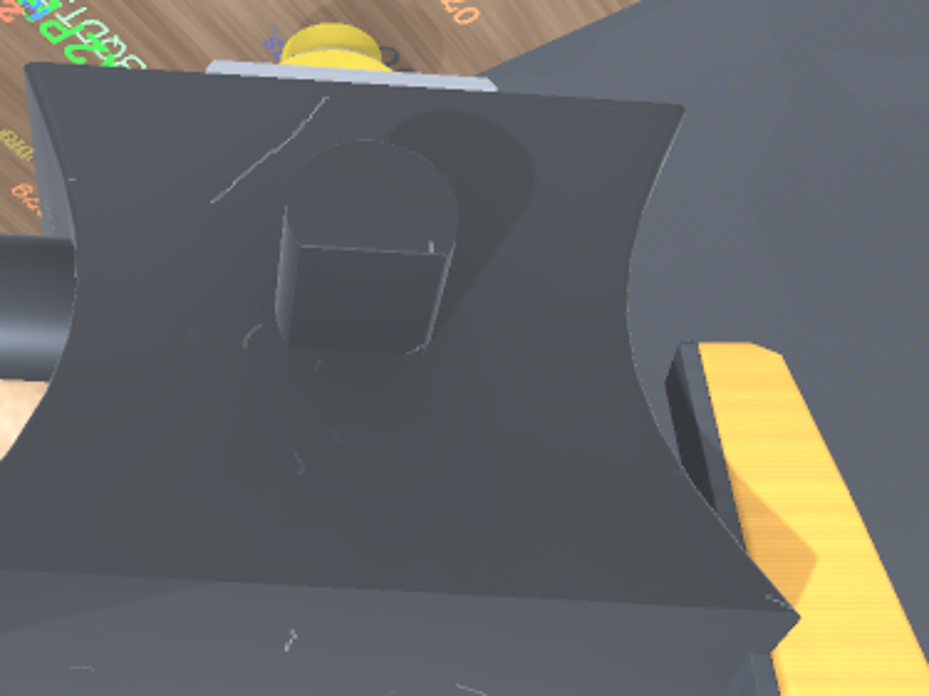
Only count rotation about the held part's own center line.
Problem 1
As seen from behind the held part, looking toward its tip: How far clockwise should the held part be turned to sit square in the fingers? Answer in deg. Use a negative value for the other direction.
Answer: -4

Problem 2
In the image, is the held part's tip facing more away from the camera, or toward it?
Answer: away

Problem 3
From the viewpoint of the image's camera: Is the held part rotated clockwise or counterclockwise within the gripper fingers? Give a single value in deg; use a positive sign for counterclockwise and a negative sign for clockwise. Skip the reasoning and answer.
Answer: -4
